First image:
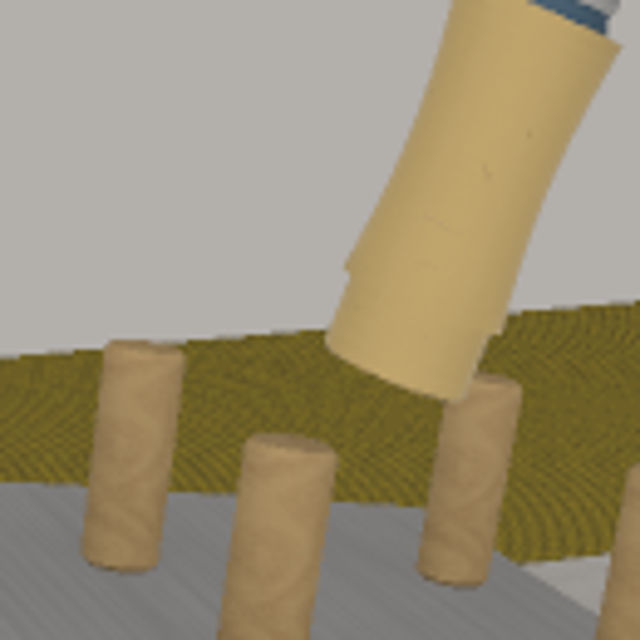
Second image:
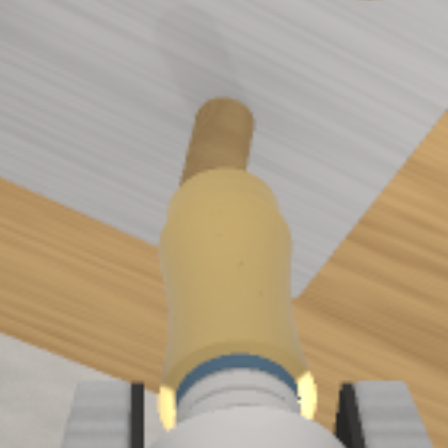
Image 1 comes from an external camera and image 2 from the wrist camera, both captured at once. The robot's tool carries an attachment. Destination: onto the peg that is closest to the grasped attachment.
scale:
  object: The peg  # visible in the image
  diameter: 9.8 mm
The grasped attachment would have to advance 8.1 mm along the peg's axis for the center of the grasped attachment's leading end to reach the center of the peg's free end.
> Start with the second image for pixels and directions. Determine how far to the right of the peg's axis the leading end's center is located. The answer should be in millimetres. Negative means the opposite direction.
2.6
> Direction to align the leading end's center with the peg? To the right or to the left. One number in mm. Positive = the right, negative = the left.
-2.6
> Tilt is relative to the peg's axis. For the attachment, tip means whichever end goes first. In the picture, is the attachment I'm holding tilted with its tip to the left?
Yes
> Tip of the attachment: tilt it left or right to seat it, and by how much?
Right by 8.2°
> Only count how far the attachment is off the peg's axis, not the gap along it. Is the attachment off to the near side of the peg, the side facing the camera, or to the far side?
near
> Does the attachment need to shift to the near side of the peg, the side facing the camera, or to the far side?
far
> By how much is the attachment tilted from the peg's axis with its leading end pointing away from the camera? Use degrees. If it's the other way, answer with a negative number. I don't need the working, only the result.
10.0
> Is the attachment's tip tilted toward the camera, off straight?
No.
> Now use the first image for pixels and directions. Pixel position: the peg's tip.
[292, 442]
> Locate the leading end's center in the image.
[393, 372]
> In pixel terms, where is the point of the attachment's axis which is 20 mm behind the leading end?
[467, 190]
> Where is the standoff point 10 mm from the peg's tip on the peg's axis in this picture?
[307, 346]
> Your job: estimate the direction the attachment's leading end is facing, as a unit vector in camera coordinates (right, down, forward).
[-0.38, 0.87, 0.31]
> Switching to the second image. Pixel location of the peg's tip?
[202, 230]
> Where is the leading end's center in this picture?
[222, 218]
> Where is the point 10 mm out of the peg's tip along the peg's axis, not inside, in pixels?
[192, 275]
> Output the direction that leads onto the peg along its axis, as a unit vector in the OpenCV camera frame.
[0.16, -0.78, 0.60]
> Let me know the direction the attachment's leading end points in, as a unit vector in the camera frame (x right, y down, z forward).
[0.00, -0.69, 0.73]
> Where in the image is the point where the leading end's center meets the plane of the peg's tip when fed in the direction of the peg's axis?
[230, 181]
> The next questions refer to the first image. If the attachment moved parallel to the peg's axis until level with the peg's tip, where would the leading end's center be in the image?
[380, 448]
